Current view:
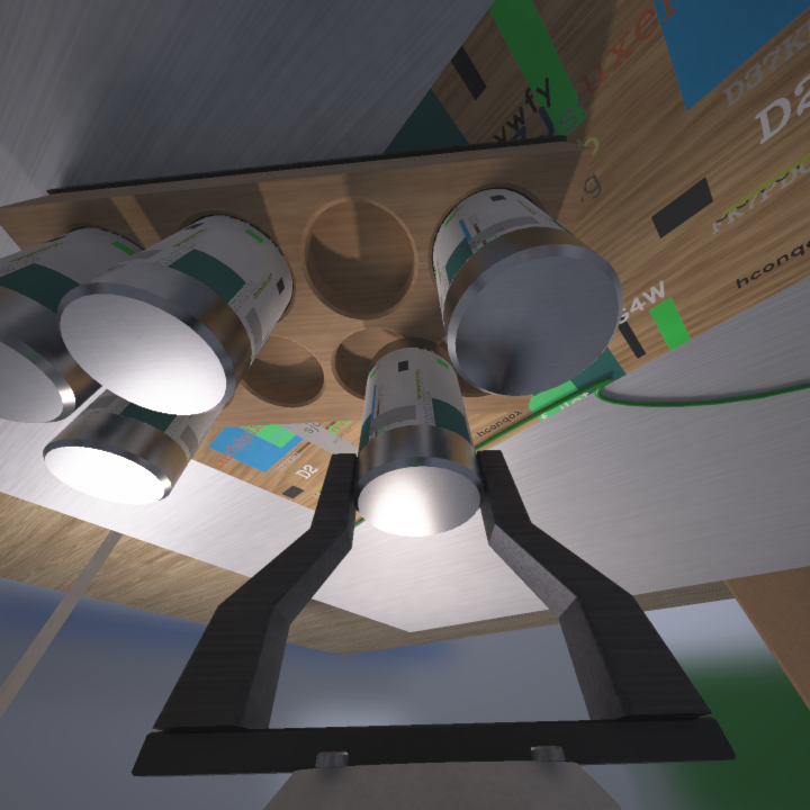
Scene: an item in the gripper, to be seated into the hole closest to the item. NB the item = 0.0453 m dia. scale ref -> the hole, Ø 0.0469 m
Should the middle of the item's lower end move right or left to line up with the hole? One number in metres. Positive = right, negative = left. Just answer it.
-0.018
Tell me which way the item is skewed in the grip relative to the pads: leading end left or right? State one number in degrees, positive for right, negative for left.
0
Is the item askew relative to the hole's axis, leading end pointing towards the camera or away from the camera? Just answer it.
away
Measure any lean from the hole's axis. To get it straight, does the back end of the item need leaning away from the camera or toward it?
Away from the camera
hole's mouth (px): (377, 368)
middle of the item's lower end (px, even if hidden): (411, 373)
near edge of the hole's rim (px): (377, 330)
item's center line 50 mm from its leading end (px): (415, 442)
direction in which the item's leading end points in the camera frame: [-0.02, -0.64, 0.77]
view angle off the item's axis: 34 deg
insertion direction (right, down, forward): [0.01, -0.68, 0.73]
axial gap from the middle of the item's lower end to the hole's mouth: 0.004 m
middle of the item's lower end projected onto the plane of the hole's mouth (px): (411, 369)
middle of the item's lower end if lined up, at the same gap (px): (377, 373)
